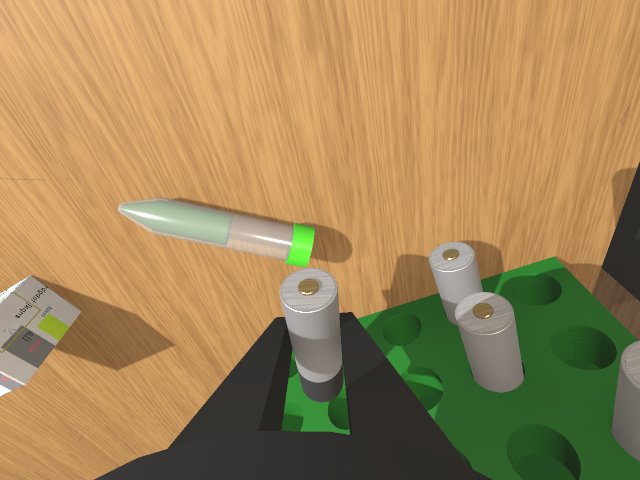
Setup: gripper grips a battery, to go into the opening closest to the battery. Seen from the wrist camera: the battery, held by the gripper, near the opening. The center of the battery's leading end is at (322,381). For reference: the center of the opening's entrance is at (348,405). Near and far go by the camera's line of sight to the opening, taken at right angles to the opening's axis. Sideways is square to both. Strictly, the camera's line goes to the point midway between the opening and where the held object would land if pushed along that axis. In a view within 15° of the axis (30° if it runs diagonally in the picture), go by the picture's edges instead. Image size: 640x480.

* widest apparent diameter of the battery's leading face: 42 px
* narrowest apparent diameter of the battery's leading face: 41 px
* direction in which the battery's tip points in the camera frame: [0.08, 0.75, 0.65]
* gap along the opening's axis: 17.2 mm
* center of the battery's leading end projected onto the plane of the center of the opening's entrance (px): (335,398)
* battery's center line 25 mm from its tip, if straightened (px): (300,352)

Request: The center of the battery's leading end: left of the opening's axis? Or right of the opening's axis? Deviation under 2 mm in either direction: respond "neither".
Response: left

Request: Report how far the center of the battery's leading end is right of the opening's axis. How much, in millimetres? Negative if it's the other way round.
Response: -2.7

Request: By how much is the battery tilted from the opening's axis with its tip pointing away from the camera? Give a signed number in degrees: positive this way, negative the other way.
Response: 16

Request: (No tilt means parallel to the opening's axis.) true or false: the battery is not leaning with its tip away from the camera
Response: false

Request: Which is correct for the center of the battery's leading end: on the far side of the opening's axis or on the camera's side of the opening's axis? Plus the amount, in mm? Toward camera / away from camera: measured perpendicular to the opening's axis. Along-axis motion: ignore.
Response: 8.3 mm to the far side

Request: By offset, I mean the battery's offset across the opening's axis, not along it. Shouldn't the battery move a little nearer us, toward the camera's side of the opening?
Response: Yes

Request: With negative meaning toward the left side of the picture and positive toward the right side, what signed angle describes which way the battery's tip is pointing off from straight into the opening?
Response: -13°

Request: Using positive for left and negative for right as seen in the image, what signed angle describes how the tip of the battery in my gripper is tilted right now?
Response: 13°
